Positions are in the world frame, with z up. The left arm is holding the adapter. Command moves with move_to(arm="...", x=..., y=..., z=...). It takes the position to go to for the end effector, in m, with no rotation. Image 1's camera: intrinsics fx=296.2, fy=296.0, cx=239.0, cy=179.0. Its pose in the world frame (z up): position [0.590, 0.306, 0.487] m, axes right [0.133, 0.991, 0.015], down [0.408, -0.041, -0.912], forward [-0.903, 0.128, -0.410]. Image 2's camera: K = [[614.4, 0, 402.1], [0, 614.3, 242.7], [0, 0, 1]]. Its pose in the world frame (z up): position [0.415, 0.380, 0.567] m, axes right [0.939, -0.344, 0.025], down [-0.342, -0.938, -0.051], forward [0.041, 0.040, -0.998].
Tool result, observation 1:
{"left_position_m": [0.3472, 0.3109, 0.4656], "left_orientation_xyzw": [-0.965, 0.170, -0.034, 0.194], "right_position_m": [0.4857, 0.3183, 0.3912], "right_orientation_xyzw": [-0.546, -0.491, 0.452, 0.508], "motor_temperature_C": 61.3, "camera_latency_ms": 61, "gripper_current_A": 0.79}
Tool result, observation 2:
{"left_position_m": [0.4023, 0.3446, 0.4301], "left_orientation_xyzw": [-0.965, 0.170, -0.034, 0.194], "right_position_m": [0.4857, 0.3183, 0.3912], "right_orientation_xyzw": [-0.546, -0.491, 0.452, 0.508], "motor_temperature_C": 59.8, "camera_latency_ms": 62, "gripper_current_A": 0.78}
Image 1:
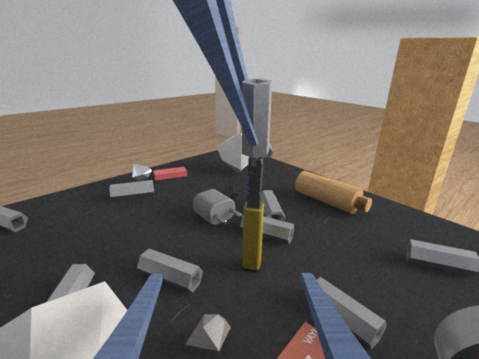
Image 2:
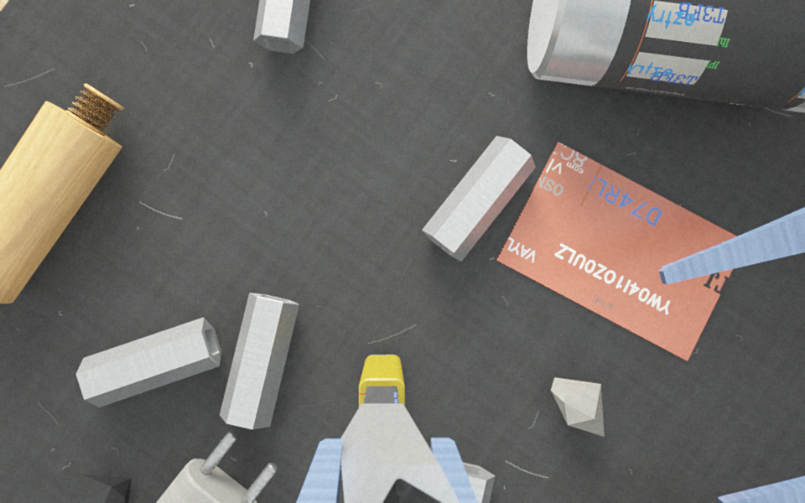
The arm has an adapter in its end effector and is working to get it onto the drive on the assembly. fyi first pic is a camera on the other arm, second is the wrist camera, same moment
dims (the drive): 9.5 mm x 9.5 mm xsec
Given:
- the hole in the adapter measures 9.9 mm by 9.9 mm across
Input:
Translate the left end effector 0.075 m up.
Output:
move_to(arm="left", x=0.4023, y=0.3446, z=0.5051)
